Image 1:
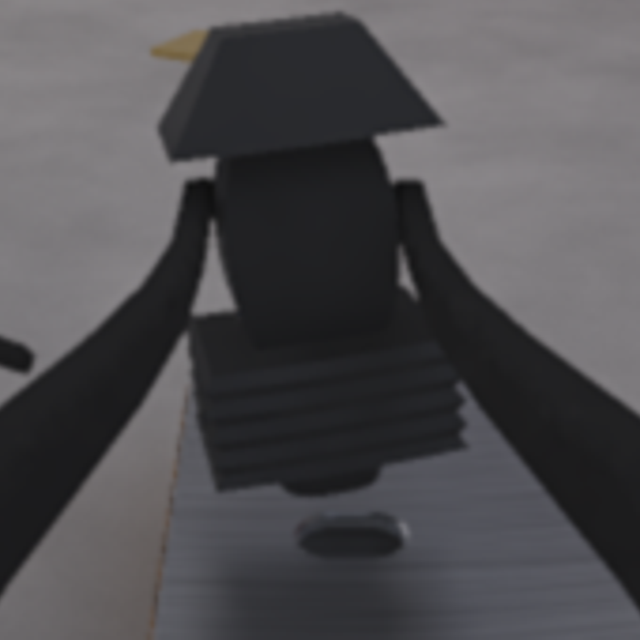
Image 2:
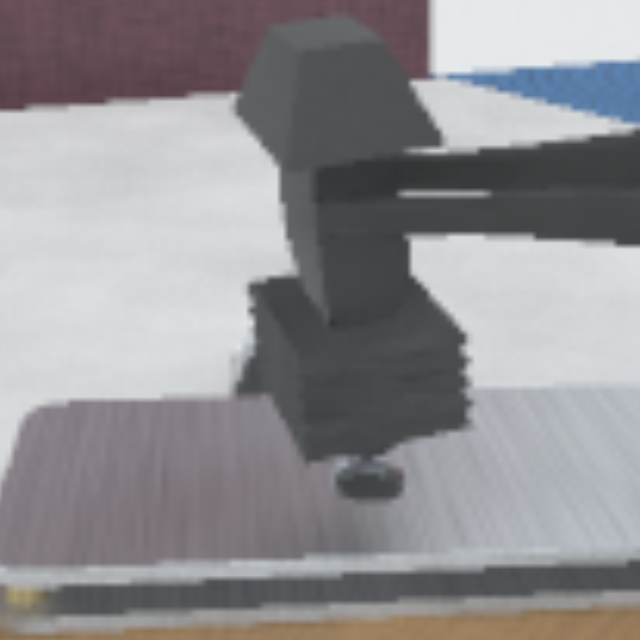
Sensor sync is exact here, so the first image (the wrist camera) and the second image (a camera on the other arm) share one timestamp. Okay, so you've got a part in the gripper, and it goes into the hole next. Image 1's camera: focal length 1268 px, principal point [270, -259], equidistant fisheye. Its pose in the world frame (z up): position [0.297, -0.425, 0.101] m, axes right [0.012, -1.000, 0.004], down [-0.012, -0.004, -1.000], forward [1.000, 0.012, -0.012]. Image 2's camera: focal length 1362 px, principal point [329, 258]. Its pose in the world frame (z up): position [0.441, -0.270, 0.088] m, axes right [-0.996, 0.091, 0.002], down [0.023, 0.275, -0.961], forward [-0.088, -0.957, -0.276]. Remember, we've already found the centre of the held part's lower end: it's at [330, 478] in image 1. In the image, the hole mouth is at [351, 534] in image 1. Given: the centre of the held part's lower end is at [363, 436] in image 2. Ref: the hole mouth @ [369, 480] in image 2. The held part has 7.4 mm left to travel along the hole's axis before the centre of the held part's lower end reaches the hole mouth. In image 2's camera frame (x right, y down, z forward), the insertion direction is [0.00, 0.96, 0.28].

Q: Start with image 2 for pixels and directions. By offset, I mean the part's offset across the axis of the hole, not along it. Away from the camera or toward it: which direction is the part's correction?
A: Away from the camera.
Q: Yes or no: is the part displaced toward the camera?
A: Yes
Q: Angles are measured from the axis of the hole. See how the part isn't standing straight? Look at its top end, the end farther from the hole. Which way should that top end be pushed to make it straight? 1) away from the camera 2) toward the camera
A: 1
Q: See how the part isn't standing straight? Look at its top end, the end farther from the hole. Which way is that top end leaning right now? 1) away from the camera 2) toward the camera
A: 2
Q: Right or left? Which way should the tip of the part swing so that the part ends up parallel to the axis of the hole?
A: left
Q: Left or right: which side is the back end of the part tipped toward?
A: Left
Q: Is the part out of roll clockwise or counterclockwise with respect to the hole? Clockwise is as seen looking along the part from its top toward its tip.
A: counterclockwise
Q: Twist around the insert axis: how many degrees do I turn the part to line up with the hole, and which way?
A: 10.1°, clockwise
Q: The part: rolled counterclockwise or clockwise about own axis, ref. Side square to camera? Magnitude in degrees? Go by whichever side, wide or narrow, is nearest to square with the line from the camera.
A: Unclear from this view: probably between 1.0° clockwise and 31.0° counterclockwise. I'd look again from closer, or from another side.
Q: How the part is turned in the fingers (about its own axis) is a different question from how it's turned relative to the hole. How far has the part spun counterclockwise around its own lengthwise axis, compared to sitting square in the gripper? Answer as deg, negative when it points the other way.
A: 9.8
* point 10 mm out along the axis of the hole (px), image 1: [354, 465]
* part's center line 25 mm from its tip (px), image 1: [309, 279]
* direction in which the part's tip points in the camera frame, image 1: [0.10, 0.99, -0.10]
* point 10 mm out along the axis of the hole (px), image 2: [370, 410]
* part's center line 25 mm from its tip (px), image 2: [345, 259]
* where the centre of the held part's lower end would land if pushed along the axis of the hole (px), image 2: [362, 488]
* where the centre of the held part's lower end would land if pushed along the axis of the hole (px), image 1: [328, 529]
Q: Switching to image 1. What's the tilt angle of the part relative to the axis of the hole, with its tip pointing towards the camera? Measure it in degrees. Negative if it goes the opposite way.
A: 5.8
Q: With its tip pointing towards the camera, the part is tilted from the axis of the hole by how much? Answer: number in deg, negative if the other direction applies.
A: 5.8
